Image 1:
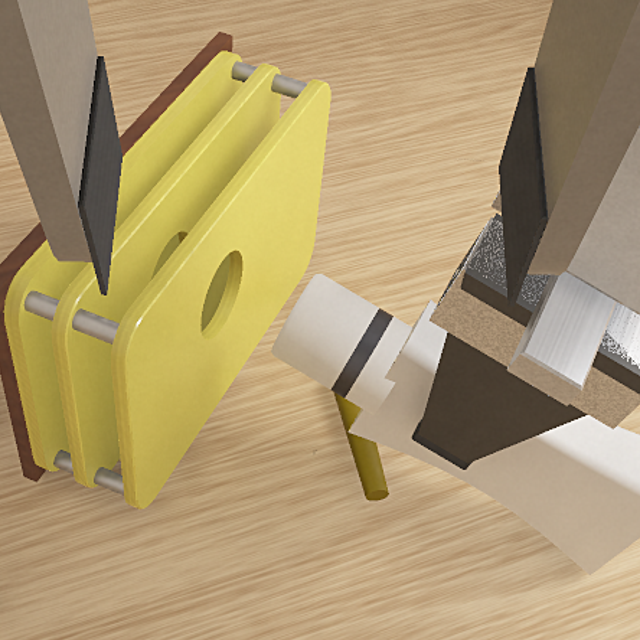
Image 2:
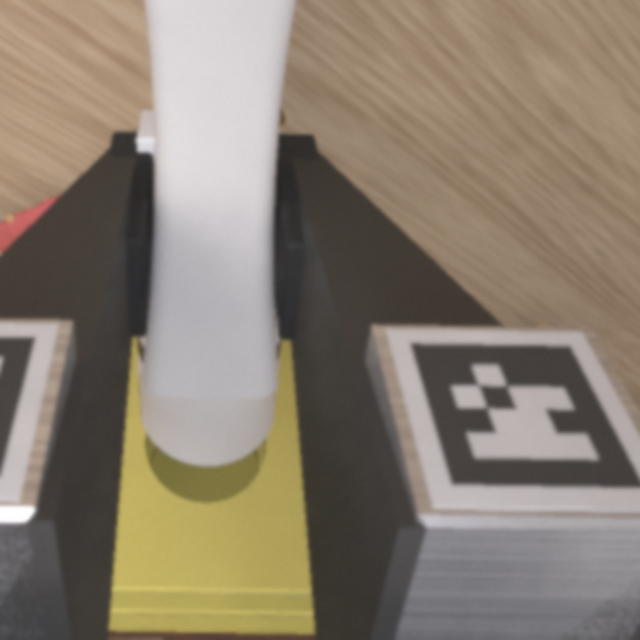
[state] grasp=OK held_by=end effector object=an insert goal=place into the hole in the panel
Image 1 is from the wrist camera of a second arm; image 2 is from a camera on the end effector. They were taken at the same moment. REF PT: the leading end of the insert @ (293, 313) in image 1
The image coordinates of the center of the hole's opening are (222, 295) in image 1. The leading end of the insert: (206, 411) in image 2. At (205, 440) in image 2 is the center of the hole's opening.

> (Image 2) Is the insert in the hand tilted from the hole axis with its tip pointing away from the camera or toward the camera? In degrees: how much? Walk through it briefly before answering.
If it were straight, the insert would be seen about 25° from end-on
It's seen about 40° from end-on
Its back end leans 40 - 25 = 15° away from the camera, so its tip points toward the camera
Answer: 15 deg toward

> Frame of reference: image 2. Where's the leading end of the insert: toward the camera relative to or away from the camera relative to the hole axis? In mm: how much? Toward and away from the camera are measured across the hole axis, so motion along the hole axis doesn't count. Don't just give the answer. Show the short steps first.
Image 2: tip at (206, 411), hole at (205, 440)
Image 1: tip at (293, 313), hole at (222, 295)
Let g be the gap along the axis, d the offset away from image 2's camera, and s the offset to the right in image 2
s ≈ 0.1 mm
In image 2 it looks 5.0 mm out along the axis: 0.39 g + 0.92 d = 5.0
In image 1 it looks 18.6 mm out along the axis: 0.95 g + 0.22 d - 0.22 s = 18.6
Solving: g = 20.3 mm, d = -3.2 mm
Answer: 3.2 mm toward
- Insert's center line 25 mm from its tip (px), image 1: (378, 362)
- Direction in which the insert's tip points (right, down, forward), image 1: [-0.86, -0.51, 0.01]
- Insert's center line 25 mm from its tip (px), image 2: (209, 308)
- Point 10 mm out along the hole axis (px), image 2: (206, 419)
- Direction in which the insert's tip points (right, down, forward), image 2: [-0.01, 0.84, 0.55]
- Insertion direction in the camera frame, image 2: [0.00, 0.67, 0.74]
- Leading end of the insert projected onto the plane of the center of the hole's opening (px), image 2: (205, 456)
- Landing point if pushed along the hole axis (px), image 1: (222, 286)
